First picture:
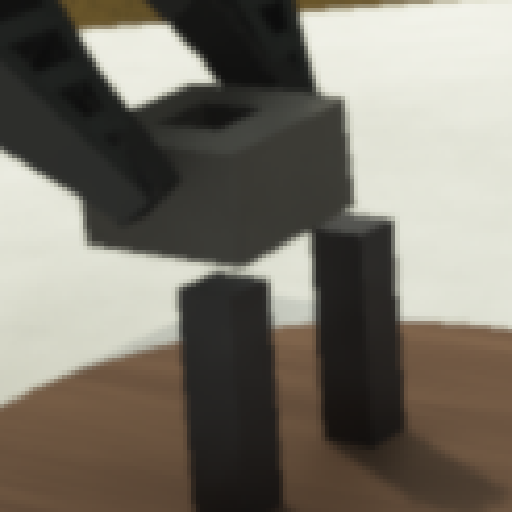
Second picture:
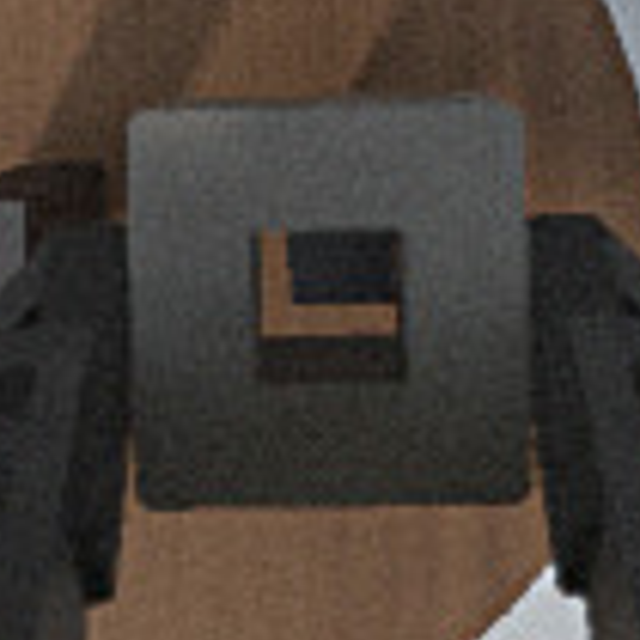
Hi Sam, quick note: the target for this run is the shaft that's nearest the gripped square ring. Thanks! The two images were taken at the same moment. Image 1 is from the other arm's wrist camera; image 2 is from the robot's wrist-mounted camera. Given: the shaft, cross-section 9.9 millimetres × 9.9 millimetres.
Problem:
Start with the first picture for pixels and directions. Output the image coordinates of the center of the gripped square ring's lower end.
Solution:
[222, 225]

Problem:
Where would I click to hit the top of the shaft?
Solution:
[222, 283]

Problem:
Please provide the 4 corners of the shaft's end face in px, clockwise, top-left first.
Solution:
[176, 288], [216, 270], [269, 278], [229, 296]

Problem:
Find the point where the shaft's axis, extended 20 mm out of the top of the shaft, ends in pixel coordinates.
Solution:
[213, 153]

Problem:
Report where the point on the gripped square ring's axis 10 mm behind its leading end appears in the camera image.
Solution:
[215, 161]

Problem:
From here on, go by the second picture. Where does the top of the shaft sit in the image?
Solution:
[341, 250]

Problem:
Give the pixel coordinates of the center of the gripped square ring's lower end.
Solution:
[327, 267]

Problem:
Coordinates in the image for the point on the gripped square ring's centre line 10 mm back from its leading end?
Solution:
[328, 289]

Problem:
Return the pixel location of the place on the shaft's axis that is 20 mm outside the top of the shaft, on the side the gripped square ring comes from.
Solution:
[329, 292]

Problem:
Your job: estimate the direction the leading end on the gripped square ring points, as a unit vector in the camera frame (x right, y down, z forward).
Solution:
[0.02, 0.03, 1.00]

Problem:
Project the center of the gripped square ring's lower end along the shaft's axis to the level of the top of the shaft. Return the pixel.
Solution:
[332, 250]

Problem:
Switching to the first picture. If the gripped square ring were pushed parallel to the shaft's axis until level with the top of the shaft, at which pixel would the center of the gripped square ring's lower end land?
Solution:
[226, 281]

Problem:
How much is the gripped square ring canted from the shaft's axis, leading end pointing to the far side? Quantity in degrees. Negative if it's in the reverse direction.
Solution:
3

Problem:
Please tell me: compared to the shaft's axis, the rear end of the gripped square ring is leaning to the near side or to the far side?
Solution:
Near side

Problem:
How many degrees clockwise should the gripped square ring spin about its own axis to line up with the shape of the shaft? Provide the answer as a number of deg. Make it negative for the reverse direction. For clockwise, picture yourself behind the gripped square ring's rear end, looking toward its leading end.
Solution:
0

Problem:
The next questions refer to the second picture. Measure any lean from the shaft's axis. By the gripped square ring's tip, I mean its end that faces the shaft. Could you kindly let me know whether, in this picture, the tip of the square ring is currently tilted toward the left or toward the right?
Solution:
The tip is tilted toward the left.
